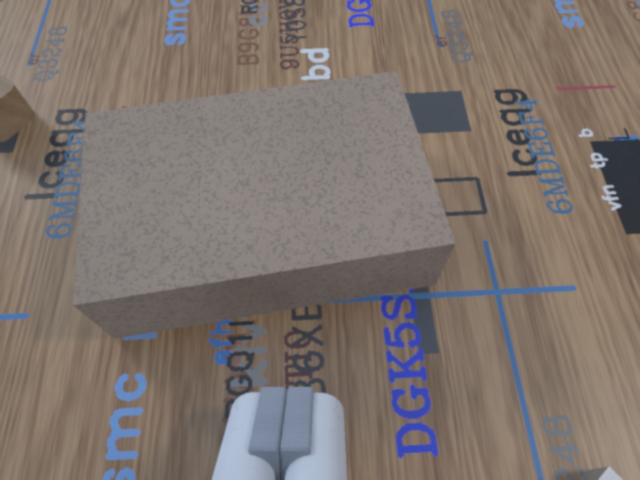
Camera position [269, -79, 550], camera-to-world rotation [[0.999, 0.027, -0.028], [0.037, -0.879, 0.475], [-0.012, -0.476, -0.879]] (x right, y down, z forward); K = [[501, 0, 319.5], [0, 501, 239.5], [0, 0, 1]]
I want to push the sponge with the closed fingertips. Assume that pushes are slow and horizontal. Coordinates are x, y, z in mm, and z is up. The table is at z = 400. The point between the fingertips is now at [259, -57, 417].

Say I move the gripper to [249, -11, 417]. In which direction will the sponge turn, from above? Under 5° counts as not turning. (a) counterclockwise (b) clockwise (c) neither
c

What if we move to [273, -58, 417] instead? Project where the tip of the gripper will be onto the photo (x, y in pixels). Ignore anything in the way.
[346, 415]
